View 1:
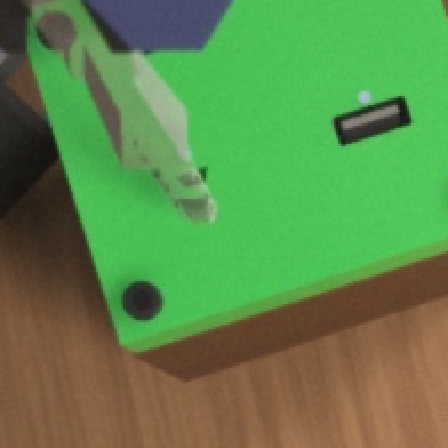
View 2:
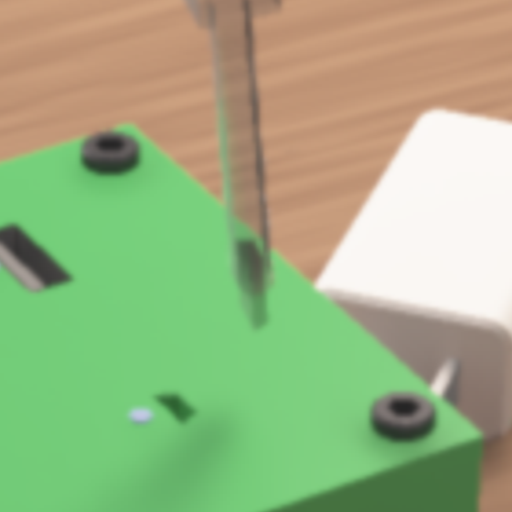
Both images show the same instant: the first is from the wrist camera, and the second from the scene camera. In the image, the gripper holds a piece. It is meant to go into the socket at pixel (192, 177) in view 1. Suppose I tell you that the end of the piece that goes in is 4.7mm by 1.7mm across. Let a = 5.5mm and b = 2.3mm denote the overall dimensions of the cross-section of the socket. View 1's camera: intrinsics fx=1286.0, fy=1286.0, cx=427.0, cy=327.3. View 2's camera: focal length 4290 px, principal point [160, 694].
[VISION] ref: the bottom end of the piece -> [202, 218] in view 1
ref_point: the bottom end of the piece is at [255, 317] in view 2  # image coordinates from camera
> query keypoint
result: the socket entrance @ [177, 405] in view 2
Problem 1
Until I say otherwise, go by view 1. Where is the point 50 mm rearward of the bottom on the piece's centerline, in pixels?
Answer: [130, 98]
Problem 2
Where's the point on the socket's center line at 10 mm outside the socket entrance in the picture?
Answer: [183, 163]
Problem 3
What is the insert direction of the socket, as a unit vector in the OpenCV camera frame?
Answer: [-0.04, 0.11, 0.99]
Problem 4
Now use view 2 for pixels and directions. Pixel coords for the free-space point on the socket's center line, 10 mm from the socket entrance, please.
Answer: [177, 318]
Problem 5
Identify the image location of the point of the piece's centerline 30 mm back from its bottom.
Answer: [232, 53]
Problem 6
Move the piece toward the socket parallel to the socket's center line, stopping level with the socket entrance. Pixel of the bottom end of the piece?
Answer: [255, 380]
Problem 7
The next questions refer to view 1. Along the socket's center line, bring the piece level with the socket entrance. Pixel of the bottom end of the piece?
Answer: [208, 227]
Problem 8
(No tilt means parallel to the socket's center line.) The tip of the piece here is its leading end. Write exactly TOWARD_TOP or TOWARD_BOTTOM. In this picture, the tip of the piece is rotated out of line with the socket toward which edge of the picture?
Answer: TOWARD_BOTTOM
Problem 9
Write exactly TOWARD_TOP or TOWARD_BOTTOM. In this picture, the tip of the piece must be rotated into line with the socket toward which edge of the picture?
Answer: TOWARD_TOP
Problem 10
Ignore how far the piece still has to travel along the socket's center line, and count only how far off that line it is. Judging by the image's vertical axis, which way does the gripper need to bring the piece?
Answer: Up
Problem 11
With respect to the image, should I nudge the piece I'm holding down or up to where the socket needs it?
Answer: up
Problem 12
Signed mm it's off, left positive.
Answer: -3 mm
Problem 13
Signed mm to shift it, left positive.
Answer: 3 mm
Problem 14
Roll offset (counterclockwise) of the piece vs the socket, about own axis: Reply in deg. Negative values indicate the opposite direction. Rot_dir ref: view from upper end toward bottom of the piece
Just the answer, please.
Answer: -15
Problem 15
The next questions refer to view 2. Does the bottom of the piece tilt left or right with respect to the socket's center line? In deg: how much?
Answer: Right, 4°
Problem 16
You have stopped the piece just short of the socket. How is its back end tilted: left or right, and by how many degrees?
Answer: Left, 4°
